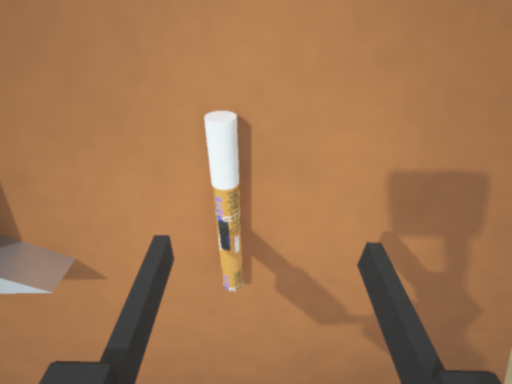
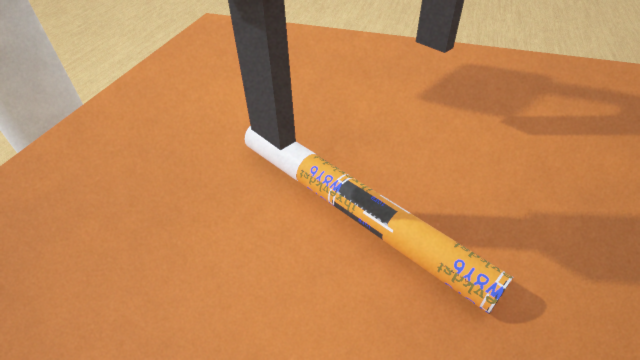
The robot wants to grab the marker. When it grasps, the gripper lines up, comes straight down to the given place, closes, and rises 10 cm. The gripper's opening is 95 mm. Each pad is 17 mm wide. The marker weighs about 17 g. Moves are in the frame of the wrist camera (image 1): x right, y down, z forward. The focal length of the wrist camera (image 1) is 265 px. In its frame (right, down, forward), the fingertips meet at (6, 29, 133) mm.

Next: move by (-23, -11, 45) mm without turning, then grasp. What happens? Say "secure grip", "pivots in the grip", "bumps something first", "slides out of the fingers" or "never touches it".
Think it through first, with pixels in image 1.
Open fingertips: (158, 217) and (300, 222)
Their height above the table: 7 mm
Way in: clear.
The fingers overlap it by 9 mm from their tips.
Width at the pads: 15 mm
Once gripped, the pads press on it head-on.
Weight: about 17 g
Center of mass: (228, 218), 2 mm horizontally from the middle of where it's gripped
The pads can hold that.
Answer: secure grip

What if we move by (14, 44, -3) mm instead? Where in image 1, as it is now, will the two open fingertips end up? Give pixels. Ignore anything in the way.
(198, 339) and (392, 344)

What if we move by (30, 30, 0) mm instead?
(233, 308) and (421, 313)

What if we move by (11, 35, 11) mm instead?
(198, 307) and (373, 312)

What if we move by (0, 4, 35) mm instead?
(189, 242) and (339, 247)
